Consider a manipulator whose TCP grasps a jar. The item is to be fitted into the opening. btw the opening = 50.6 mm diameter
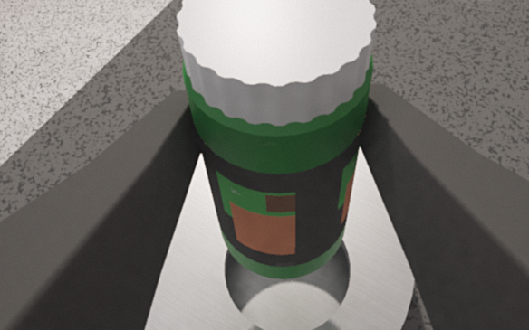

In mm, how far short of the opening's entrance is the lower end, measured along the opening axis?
35.2 mm

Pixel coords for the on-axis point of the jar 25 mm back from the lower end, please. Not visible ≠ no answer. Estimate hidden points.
(281, 179)

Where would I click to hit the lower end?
(282, 216)

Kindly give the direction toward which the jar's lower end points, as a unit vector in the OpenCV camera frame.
[0.04, 0.71, 0.71]

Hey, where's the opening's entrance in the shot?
(286, 263)

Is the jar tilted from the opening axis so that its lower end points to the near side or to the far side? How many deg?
0.0°

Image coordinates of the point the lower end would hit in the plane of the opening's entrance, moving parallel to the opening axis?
(284, 257)

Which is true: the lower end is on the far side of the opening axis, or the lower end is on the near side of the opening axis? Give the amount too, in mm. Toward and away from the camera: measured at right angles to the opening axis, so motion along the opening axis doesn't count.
far side, 2.7 mm

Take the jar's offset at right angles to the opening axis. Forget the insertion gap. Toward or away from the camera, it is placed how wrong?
Too far away from the camera

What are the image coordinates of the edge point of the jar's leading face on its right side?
(339, 215)

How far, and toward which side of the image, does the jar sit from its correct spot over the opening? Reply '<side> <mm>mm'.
left 1.1mm

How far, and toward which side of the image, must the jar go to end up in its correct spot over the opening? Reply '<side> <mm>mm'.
right 1.1mm
